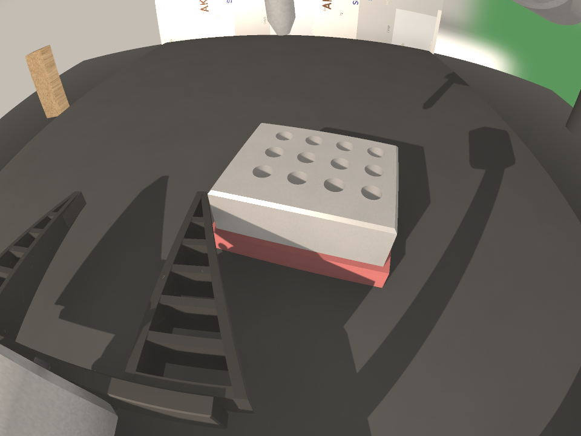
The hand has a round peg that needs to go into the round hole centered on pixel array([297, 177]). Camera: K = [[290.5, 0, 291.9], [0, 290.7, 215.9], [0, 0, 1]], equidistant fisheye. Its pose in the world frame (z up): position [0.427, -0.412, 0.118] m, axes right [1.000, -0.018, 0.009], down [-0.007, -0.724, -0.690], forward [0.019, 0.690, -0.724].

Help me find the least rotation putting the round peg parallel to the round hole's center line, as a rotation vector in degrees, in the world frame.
[-5, 6, 0]
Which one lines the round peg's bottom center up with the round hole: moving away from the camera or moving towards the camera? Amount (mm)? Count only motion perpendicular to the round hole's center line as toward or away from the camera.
6 mm away
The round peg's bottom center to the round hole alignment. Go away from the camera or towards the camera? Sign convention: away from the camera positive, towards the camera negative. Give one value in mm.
6
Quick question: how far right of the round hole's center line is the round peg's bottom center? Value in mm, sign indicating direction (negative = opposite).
-6
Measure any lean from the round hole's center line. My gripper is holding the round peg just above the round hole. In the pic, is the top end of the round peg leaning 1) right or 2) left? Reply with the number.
2
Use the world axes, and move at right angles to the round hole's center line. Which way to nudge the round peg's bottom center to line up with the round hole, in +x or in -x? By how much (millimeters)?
6 mm +x
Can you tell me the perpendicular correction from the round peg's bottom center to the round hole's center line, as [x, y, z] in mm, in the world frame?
[5.9, 6.2, 0.0]
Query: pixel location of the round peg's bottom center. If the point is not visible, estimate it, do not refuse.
[283, 33]
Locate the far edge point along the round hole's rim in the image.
[297, 171]
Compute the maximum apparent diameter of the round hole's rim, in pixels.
21
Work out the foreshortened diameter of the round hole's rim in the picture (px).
13
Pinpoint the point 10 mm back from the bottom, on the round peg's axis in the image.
[279, 4]
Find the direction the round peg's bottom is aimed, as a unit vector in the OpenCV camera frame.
[0.10, 0.62, 0.78]
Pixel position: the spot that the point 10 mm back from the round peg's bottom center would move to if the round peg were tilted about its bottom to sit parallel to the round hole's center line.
[283, 3]
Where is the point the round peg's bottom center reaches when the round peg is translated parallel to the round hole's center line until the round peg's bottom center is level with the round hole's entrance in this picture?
[284, 186]
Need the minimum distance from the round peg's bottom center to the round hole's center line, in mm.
9
